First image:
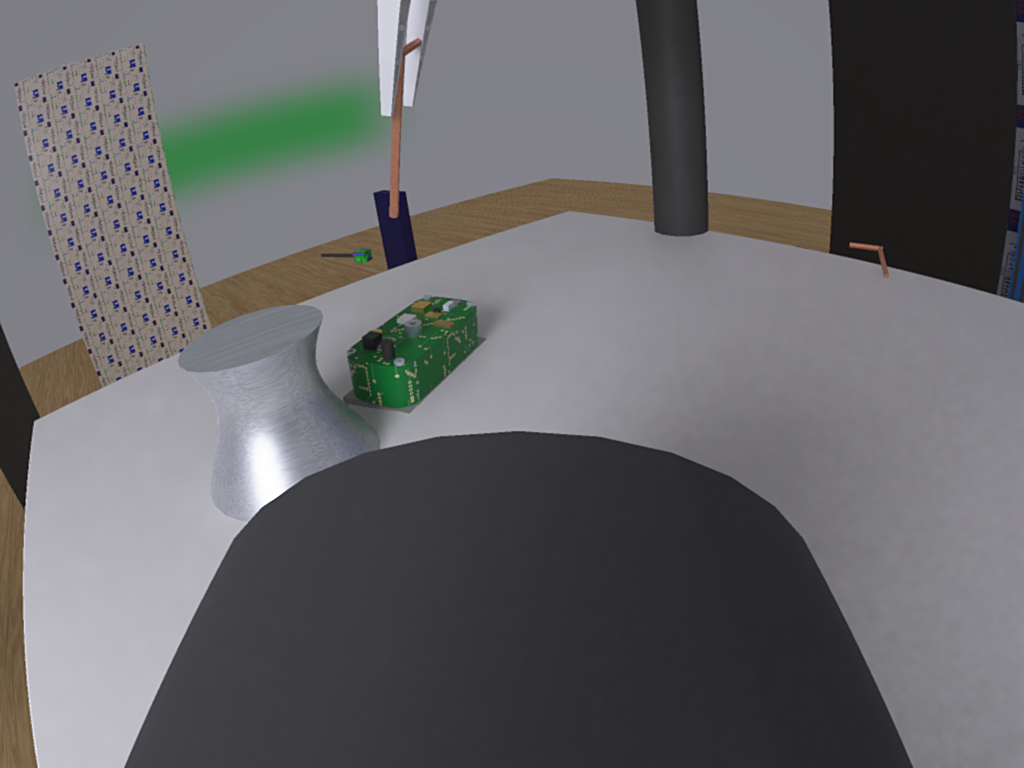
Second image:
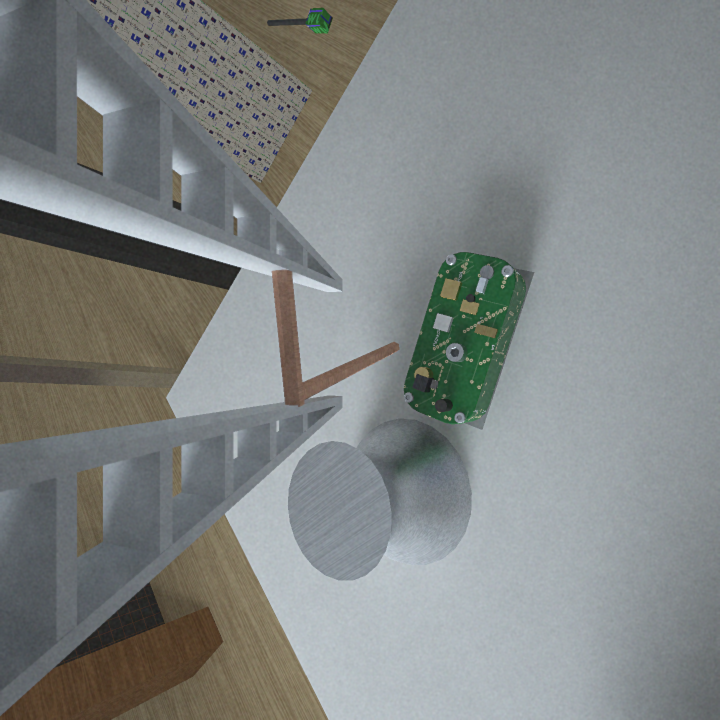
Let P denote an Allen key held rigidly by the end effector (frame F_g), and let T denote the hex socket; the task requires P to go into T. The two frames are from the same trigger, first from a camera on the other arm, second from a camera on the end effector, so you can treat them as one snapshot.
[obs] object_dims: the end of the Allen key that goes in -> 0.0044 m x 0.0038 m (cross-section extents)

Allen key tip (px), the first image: (394, 216)
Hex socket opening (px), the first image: (412, 323)
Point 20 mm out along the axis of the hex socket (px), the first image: (408, 287)
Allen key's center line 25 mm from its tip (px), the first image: (395, 169)
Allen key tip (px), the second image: (394, 346)
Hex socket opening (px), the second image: (454, 352)
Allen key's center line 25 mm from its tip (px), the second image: (373, 357)
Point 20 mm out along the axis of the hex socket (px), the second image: (439, 349)
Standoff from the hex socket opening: 58 mm
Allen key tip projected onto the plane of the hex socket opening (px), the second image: (448, 356)
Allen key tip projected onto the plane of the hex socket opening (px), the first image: (406, 324)
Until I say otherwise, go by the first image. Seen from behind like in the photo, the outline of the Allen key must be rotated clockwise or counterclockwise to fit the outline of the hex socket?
clockwise
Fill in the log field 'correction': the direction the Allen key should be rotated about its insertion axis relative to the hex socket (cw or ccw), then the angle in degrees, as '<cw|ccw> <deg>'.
cw 18
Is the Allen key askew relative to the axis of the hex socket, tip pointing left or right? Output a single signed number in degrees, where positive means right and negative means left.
-6
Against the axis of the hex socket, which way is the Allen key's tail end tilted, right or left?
Right
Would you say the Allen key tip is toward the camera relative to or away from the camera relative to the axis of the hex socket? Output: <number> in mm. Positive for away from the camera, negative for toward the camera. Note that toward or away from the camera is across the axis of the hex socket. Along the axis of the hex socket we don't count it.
-1
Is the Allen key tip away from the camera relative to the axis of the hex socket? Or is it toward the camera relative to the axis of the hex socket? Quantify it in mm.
Toward, 1 mm
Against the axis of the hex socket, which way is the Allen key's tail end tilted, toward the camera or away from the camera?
Toward
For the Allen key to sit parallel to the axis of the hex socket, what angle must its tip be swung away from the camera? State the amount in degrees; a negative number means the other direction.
-15
